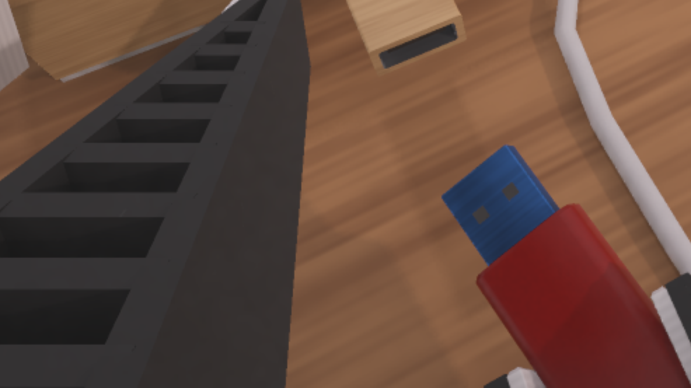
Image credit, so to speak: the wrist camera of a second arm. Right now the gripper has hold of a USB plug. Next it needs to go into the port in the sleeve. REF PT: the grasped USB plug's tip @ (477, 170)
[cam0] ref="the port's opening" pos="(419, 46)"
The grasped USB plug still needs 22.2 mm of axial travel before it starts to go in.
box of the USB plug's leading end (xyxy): [439, 143, 513, 196]
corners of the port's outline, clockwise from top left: (377, 53), (454, 22), (458, 38), (384, 69)
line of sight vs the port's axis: 58°
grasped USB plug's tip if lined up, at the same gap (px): (474, 166)
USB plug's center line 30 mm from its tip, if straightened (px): (570, 372)
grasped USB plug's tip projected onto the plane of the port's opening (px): (422, 51)
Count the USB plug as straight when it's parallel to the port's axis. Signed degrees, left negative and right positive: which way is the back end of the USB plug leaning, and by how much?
+10°
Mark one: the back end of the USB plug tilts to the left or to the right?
right
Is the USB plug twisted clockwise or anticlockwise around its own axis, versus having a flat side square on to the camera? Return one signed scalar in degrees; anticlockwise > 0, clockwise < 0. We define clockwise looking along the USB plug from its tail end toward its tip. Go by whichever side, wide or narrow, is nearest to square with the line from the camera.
+13
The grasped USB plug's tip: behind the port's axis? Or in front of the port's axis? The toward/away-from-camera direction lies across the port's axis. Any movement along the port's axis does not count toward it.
behind
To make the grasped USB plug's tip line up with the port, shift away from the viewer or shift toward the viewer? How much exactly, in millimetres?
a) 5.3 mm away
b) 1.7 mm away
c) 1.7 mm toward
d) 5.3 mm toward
c
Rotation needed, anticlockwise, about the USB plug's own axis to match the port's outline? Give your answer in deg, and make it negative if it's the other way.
-20
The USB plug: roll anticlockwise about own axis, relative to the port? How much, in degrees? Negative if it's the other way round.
+20
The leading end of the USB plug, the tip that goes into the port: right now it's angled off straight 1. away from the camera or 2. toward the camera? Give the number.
2
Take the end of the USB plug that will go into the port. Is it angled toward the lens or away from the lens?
Toward the lens
